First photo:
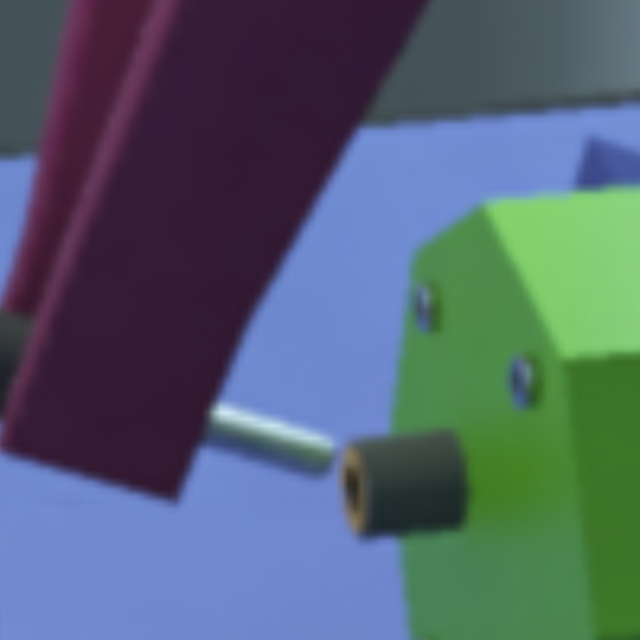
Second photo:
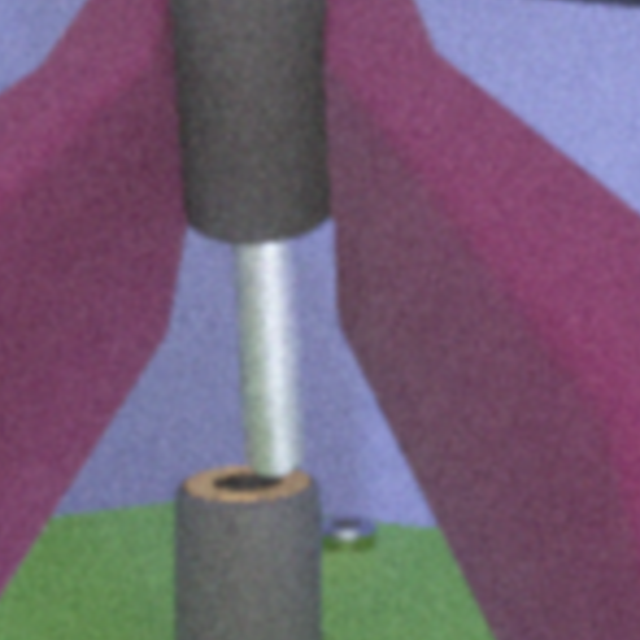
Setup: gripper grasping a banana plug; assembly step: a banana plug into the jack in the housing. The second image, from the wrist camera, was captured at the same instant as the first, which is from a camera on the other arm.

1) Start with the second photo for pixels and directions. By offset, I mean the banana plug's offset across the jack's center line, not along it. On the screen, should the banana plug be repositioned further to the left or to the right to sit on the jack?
It should be repositioned further to the left.

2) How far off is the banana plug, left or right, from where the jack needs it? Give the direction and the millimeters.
2 mm right

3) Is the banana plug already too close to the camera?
Yes

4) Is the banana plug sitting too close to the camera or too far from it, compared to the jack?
Too close

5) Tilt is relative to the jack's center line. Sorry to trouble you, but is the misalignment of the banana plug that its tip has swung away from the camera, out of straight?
Yes

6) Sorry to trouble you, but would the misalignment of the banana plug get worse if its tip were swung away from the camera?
Yes

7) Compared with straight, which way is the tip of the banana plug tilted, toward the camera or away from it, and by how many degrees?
Away from the camera, 22°

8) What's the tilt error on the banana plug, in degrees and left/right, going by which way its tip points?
3° right
